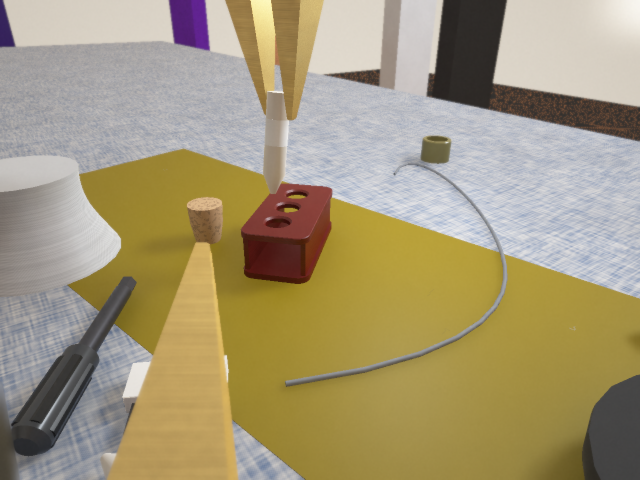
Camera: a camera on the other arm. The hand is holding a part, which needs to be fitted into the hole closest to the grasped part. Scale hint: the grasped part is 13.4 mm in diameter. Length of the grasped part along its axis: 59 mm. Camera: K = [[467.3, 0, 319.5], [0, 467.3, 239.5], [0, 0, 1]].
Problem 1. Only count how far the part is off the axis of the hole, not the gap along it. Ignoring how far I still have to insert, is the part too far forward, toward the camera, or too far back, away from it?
It's too far back.
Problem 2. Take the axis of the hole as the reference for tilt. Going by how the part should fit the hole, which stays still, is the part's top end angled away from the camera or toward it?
The top end is angled 6.0 degrees away from the camera.
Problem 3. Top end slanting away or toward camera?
away
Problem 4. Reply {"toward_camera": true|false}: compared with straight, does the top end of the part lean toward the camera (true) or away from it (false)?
{"toward_camera": false}
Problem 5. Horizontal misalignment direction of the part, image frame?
left
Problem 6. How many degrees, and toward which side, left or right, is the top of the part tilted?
5.5 degrees, right
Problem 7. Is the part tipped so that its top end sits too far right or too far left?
right
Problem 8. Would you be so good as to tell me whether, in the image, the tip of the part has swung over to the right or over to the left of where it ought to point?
It has swung 5.5° over to the left.
